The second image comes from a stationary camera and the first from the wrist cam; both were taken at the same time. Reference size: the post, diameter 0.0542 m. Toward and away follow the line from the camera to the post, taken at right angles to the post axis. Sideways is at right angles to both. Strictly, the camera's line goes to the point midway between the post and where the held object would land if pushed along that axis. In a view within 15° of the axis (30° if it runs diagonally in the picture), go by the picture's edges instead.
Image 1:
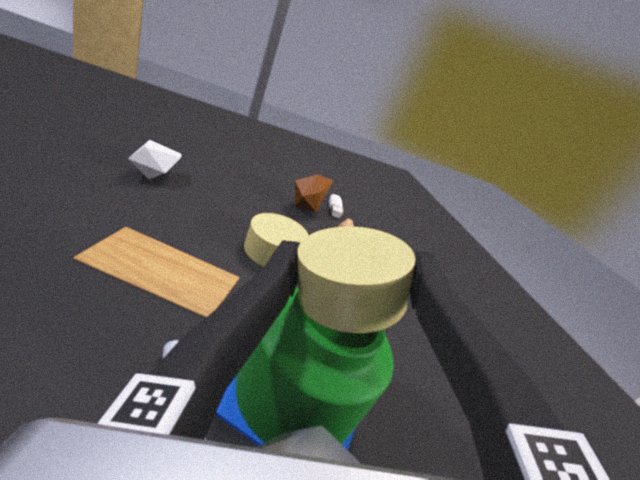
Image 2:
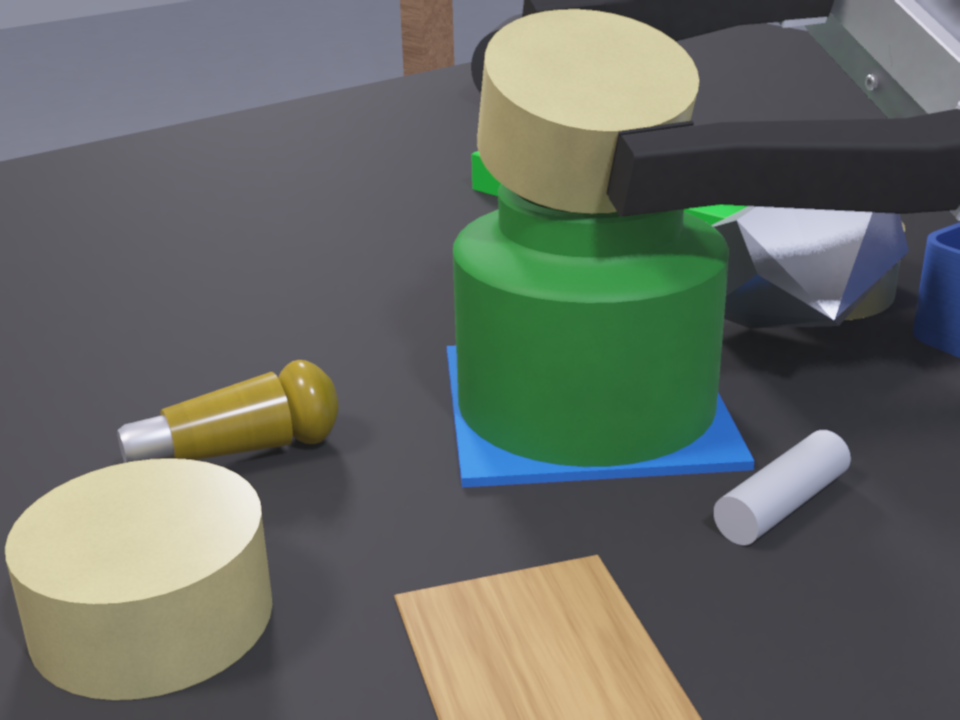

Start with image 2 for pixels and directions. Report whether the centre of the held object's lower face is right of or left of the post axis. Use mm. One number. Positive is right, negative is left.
-3.9
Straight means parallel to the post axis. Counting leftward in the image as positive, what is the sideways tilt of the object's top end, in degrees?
-7°
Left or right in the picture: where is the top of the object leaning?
Right
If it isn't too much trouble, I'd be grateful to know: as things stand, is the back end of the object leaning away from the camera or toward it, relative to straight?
Toward
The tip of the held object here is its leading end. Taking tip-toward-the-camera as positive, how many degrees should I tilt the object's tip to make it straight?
19 degrees
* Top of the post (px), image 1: (341, 314)
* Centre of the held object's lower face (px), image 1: (352, 295)
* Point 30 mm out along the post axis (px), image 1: (364, 273)
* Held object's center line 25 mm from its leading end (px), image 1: (355, 255)
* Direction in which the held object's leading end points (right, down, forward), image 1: [-0.02, 0.89, 0.46]
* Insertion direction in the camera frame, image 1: [-0.36, 0.80, 0.48]
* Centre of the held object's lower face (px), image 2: (578, 148)
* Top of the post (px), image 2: (590, 186)
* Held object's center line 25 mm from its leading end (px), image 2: (590, 73)
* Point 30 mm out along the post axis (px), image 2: (593, 84)
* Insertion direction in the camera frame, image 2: [0.02, 0.89, 0.45]
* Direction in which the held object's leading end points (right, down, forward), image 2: [-0.08, 0.69, 0.72]
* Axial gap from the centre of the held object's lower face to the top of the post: 11.7 mm
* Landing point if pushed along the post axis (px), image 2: (577, 187)
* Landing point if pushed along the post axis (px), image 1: (343, 310)
